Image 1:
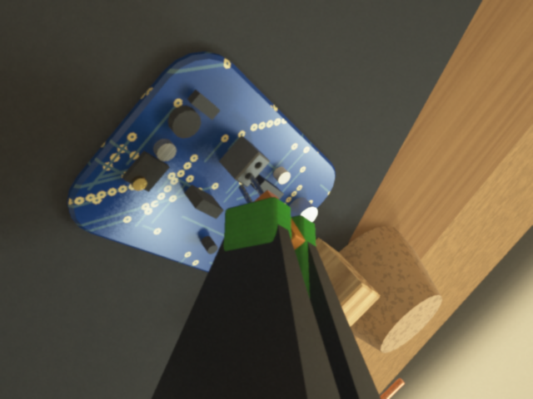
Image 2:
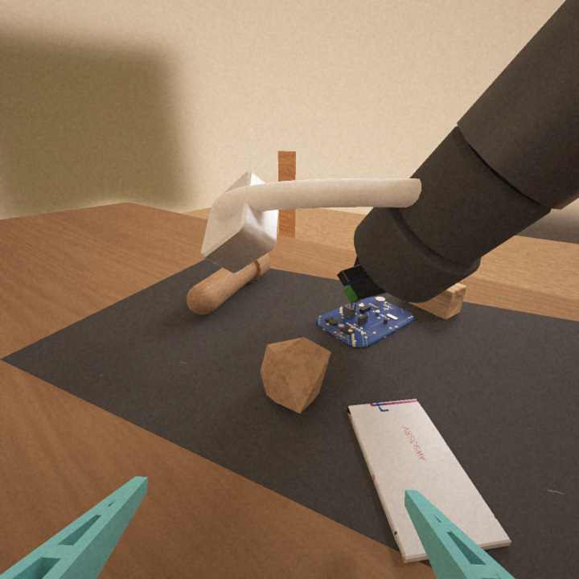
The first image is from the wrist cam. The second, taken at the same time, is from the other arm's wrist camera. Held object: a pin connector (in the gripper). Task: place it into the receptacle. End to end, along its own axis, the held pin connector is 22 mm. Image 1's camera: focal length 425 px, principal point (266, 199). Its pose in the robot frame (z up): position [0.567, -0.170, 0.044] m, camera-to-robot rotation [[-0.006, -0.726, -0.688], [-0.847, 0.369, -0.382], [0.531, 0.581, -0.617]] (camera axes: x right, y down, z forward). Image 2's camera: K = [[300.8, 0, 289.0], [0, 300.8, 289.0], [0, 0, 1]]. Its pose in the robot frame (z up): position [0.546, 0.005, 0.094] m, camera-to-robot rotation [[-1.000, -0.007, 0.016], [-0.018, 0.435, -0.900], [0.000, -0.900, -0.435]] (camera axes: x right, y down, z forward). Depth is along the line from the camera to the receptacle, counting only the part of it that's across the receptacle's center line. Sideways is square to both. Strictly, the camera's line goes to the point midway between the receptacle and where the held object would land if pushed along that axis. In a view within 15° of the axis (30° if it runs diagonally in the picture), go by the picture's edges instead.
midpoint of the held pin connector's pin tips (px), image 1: (246, 181)
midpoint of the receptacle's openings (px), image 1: (253, 170)
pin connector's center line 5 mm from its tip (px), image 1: (254, 196)
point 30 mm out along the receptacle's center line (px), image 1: (331, 252)
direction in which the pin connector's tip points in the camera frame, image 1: [-0.42, -0.69, 0.59]
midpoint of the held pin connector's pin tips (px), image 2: (352, 307)
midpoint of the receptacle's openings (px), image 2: (349, 306)
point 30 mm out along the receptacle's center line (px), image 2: (353, 272)
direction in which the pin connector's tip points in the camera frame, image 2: [-0.09, 0.84, 0.54]
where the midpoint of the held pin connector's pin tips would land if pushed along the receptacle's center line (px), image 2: (352, 308)
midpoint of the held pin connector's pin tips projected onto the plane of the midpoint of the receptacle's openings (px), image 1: (245, 180)

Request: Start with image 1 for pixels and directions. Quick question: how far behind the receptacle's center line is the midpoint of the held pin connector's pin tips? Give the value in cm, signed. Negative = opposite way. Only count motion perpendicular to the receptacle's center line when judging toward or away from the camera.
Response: +0.1

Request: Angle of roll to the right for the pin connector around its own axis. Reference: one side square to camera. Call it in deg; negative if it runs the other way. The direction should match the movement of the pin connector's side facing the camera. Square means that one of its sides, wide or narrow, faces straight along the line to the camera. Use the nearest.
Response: -17

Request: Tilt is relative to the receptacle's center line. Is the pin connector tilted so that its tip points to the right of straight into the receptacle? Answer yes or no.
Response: yes

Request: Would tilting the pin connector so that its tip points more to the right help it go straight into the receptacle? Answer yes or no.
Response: no
